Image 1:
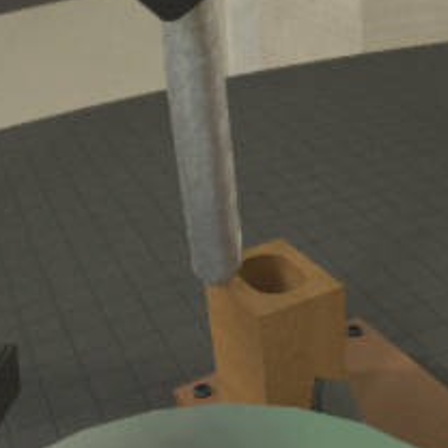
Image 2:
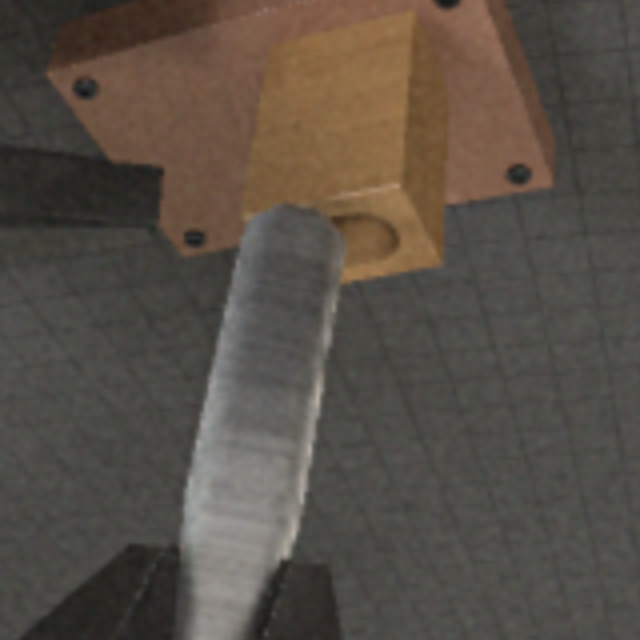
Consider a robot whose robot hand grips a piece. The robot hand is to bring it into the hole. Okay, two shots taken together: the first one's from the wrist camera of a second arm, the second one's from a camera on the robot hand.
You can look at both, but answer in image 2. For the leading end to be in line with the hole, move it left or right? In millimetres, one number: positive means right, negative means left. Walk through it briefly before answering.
Leading end at [299, 218], hole at [343, 242]
Gap along the axis ≈ 4.7 mm
Pushed straight in, it lands at [302, 194]
Its miss has a component of 45.2 px left
Scale that way ≈ 6.57 px/mm
Offset = 45.2 / 6.57 = 6.9 mm
Final answer: 6.9

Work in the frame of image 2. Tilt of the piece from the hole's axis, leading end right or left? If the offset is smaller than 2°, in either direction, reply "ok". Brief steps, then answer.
Leading end at [299, 218]
50 mm back along its center line: [241, 515]
If it were straight, that would be at [266, 520]
The difference has a component of 25.2 px left
At about 7.83 px/mm, that's 25.2 / 7.83 = 3.2 mm
Its tail end leans asin(3.2 / 50) = 4° that way, so its leading end points right
Final answer: right

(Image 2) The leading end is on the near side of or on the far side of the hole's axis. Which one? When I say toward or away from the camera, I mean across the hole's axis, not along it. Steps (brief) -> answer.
Image 2: leading end at [299, 218], hole at [343, 242]
Image 1: leading end at [220, 275], hole at [270, 273]
Let g be the gap along the axis, d the offset away from image 2's camera, and s the offset to the right in image 2
s ≈ -6.9 mm
In image 2 it looks -3.0 mm out along the axis: 0.78 g + 0.63 d + 0.01 s = -3.0
In image 1 it looks -10.3 mm across the axis (right is positive): 1.0 d - 0.03 s = -10.3
Solving: g = 4.7 mm, d = -10.5 mm
Final answer: near side

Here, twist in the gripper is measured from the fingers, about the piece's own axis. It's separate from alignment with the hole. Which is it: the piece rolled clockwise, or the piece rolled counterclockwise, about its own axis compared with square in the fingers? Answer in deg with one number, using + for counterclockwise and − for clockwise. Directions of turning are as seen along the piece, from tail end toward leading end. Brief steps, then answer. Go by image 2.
Across its leading end, its midline runs from [270, 211] to [329, 225]
Square in the fingers, that would run from [269, 215] to [330, 220]
So it's rolled about 13° clockwise
Final answer: -13

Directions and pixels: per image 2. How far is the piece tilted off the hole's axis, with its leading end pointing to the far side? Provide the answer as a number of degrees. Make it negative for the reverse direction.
1

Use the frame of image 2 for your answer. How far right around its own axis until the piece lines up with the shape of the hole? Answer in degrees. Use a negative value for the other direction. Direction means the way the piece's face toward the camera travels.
-33

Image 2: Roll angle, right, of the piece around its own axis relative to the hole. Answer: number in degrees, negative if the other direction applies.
33
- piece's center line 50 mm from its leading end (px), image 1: [191, 40]
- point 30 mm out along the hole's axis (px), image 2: [328, 404]
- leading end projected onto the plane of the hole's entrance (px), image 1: [222, 294]

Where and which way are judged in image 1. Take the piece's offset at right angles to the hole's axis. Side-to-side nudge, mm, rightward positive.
10.5 mm

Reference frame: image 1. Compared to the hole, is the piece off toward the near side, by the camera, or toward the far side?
Toward the near side, 6.8 mm.

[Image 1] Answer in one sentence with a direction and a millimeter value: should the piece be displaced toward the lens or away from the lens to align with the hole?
It should be displaced 6.8 mm away from the lens.
